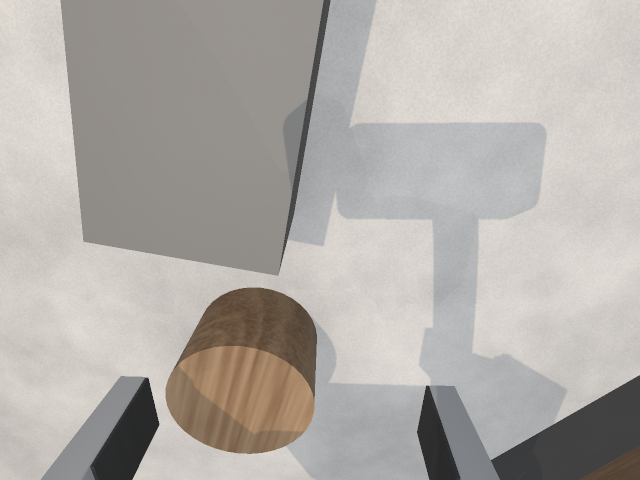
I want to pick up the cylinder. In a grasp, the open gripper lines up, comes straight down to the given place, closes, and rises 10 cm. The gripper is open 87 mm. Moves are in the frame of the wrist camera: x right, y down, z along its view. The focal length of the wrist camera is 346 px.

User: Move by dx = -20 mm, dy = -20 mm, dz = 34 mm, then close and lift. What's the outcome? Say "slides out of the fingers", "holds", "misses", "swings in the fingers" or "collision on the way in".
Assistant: holds

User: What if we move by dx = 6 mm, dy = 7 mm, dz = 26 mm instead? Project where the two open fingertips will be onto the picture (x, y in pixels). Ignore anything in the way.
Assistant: (199, 388) and (415, 394)

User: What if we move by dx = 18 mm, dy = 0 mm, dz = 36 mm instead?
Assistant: (236, 362) and (437, 368)

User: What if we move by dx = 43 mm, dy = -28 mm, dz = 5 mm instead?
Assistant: (287, 314) and (544, 321)
